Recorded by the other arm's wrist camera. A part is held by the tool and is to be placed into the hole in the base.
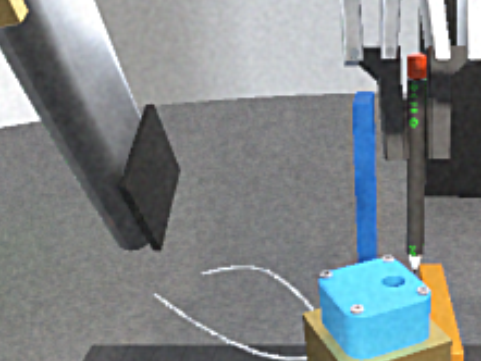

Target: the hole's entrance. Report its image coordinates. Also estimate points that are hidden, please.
(393, 280)
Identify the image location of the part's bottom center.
(414, 272)
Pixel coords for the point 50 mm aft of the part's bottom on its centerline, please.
(415, 177)
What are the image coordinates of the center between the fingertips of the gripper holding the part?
(415, 158)
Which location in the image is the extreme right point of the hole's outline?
(405, 280)
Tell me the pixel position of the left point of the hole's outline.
(381, 280)
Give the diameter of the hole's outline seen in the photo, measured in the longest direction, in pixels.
23 px
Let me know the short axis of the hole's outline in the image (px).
12 px
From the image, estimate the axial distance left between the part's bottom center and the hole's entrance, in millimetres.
7.0 mm
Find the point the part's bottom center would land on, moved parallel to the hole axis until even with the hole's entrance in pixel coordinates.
(414, 285)
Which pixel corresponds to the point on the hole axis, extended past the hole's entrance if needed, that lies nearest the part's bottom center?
(393, 268)
